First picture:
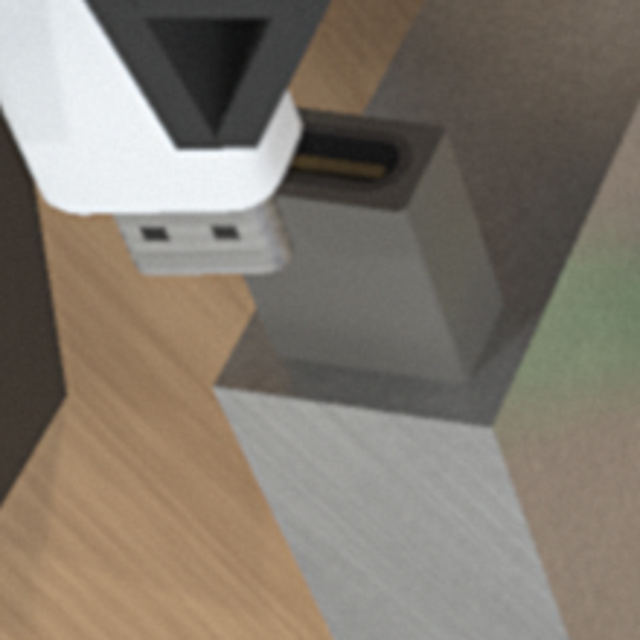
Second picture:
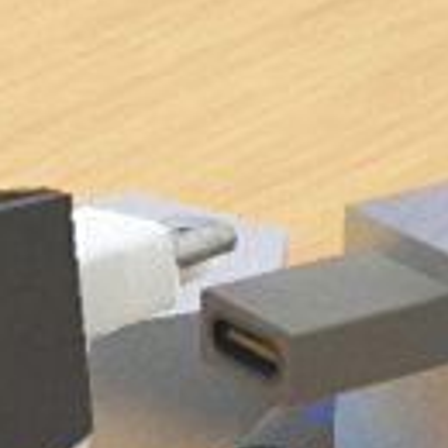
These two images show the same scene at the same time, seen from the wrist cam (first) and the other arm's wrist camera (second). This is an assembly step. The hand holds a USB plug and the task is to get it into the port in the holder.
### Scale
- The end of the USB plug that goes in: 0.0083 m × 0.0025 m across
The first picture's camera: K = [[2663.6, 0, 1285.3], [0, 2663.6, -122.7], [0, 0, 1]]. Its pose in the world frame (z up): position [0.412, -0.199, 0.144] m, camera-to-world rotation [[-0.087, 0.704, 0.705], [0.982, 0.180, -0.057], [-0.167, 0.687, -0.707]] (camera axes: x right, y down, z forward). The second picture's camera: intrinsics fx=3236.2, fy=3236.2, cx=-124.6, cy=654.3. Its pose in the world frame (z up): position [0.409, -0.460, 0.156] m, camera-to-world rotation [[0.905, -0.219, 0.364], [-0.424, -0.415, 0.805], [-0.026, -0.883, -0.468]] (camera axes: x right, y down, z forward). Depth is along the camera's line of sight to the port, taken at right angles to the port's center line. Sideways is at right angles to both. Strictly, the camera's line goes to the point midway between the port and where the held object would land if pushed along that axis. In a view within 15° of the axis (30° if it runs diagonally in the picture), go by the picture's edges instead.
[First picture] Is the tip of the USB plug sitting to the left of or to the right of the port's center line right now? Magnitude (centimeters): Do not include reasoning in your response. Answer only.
Left, 0.7 cm
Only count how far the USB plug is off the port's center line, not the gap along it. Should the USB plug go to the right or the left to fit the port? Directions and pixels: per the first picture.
It should go to the right.
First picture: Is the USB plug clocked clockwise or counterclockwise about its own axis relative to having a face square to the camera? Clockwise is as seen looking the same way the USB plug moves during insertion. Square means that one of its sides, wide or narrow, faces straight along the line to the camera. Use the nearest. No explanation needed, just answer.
Clockwise
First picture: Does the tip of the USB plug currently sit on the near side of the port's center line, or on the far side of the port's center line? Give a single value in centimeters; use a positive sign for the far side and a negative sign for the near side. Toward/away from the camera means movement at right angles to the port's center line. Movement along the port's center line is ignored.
-0.8
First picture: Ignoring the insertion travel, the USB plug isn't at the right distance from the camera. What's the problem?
It's too close to the camera.
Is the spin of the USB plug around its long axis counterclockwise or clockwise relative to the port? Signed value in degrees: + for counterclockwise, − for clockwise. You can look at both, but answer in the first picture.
10
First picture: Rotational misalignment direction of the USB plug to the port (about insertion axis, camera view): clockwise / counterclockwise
counterclockwise
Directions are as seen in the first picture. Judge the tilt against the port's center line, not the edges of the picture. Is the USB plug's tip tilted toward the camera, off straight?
Yes.
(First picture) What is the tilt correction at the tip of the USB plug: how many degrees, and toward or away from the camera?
5° away from the camera
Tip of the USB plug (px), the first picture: [216, 259]
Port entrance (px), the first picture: [324, 155]
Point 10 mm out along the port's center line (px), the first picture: [277, 35]
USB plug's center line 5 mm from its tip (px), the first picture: [188, 193]
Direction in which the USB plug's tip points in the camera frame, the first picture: [0.03, 0.77, 0.64]
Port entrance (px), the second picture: [244, 347]
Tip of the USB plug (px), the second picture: [206, 230]
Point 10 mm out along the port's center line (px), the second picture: [139, 375]
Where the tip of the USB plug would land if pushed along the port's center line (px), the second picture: [249, 219]
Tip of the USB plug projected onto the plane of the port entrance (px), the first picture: [237, 306]
